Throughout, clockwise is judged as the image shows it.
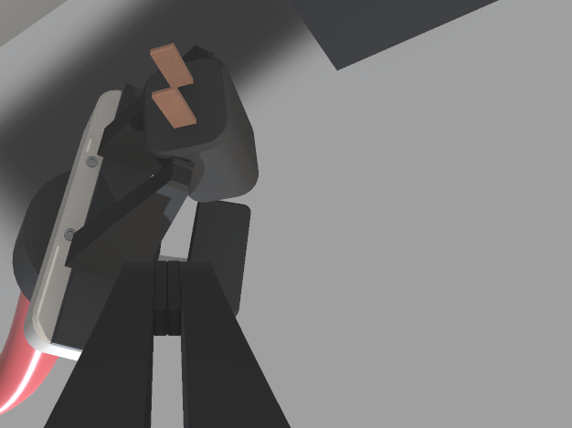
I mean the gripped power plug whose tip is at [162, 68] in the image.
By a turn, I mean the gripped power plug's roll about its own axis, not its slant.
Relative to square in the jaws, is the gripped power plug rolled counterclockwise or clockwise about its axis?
Counterclockwise

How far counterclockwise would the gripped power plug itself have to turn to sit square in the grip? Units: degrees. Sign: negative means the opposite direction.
-10.9

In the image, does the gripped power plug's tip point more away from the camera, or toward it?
Toward
